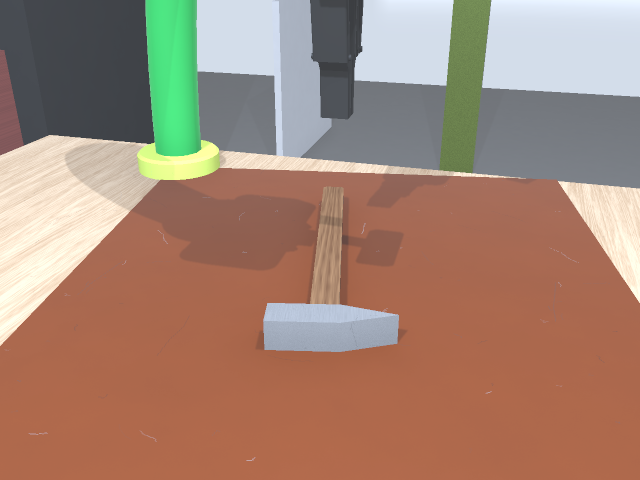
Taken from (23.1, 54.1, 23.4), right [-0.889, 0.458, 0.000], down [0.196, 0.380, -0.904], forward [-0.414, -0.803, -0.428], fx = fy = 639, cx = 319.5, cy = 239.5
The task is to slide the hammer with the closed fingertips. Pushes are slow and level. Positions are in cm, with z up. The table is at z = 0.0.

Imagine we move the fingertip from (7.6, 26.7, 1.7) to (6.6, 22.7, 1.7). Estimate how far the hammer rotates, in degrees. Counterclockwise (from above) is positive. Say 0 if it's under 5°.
0
